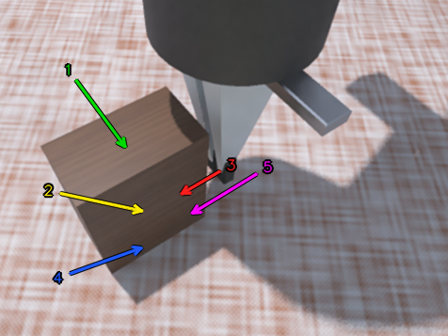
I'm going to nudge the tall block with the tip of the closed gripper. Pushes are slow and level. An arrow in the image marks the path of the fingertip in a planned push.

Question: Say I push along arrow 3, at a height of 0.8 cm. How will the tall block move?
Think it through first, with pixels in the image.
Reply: The push goes from (219, 171) to (181, 193).
In the image, it goes mostly left.
The center of mass is at (136, 187). Projected to the push's height, it's at (142, 215).
The push's line passes through the center of mass.
Pushing left, through the center of mass, slides it with almost no turn.
Answer: It slides along with almost no turn.
